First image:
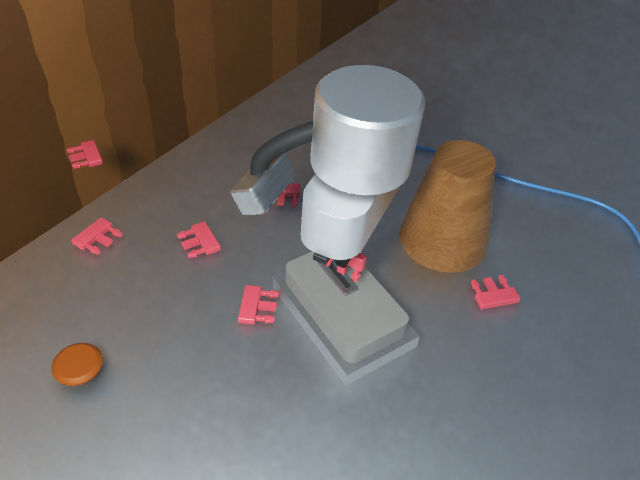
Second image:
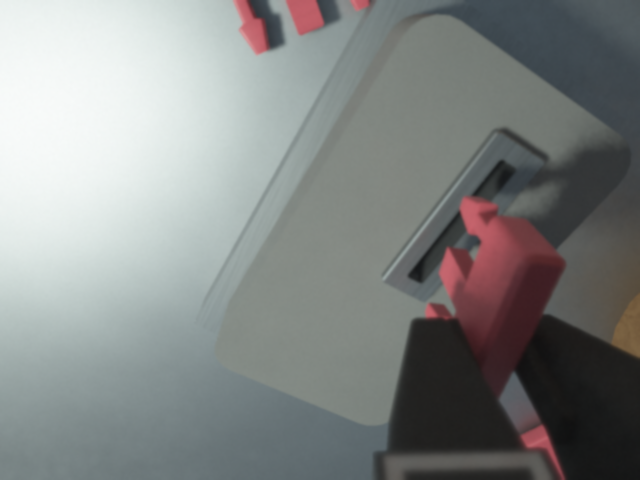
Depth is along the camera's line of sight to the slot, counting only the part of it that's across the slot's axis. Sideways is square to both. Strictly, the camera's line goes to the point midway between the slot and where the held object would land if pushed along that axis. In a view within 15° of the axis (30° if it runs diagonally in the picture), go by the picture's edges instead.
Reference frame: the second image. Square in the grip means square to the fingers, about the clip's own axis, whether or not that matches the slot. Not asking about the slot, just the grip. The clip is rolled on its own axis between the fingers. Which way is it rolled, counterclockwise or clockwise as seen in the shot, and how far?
Clockwise, 10°
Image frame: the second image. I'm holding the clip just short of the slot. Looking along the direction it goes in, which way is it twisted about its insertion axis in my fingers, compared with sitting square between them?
Clockwise
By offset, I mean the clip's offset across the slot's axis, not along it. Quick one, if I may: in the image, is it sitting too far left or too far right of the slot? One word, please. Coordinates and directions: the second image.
left
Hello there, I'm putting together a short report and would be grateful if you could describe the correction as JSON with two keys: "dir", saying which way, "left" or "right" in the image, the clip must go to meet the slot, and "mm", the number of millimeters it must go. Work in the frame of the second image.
{"dir": "right", "mm": 5}
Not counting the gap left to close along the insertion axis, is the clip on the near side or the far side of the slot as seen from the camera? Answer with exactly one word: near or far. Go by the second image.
far
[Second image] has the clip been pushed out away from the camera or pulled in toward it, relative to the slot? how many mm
pushed out away from the camera, 3 mm
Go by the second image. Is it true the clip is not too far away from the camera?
No
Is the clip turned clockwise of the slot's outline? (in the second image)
No.
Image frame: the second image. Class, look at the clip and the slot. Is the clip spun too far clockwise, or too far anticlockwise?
anticlockwise
